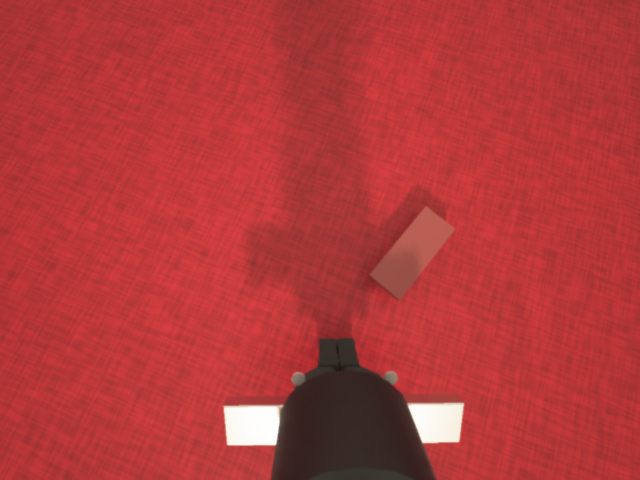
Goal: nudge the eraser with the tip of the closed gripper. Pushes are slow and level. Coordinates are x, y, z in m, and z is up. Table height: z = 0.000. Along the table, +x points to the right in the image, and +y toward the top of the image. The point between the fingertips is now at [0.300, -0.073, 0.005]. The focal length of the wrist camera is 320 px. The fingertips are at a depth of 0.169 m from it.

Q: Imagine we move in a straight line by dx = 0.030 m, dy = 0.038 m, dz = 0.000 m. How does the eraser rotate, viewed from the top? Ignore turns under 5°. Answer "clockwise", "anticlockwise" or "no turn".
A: no turn

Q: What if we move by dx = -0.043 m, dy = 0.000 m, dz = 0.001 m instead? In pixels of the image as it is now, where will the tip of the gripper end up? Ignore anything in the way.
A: [253, 352]

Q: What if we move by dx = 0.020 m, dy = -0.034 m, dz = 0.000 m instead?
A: [376, 423]

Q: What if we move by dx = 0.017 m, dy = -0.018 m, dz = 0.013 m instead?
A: [373, 395]

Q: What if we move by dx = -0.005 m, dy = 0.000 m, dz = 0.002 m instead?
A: [327, 352]

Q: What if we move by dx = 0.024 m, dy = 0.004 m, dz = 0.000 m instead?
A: [381, 344]
